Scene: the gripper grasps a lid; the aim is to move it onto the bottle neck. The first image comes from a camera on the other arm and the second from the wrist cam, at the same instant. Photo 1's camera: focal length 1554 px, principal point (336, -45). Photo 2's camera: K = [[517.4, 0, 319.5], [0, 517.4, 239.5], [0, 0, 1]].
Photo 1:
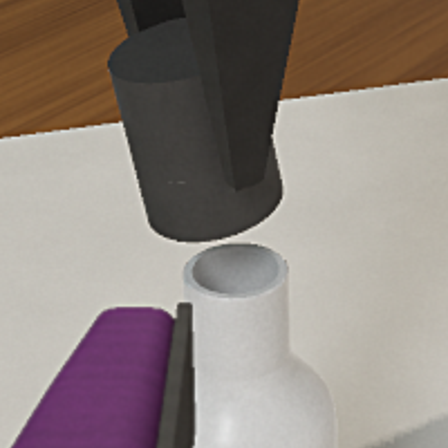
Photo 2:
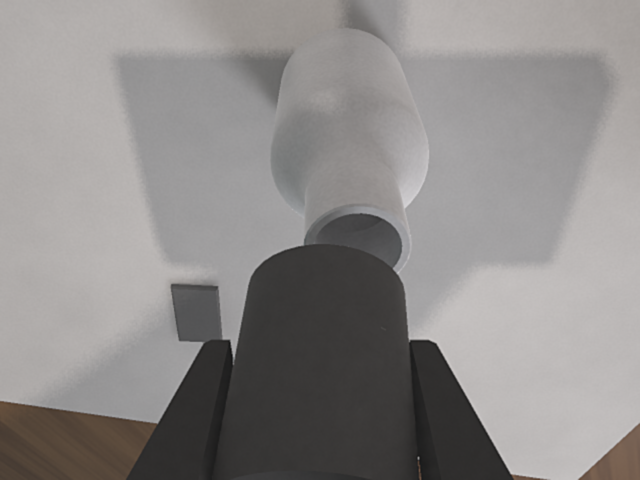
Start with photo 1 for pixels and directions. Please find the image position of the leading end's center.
(215, 203)

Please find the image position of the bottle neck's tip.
(235, 269)

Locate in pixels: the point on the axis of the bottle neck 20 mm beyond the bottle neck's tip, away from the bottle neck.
(231, 164)

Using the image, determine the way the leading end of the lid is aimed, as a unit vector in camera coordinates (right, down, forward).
[0.17, 0.91, 0.38]

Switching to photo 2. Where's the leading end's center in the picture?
(326, 296)

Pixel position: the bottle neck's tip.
(357, 250)

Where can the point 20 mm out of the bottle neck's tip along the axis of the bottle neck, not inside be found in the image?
(366, 342)

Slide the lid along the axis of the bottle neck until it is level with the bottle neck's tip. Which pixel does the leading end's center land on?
(325, 253)

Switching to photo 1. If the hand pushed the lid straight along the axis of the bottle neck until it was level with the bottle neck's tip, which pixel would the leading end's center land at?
(218, 256)

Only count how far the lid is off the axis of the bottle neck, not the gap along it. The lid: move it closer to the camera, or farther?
Closer

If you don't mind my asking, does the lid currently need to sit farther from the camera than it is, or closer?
closer

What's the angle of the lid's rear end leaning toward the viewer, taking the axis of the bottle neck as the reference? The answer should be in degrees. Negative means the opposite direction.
1

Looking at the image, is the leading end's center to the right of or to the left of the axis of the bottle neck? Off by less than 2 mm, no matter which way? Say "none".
Left

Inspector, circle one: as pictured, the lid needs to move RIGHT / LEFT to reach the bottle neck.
Right

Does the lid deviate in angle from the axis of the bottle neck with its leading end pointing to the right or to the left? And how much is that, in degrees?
Right, 9°
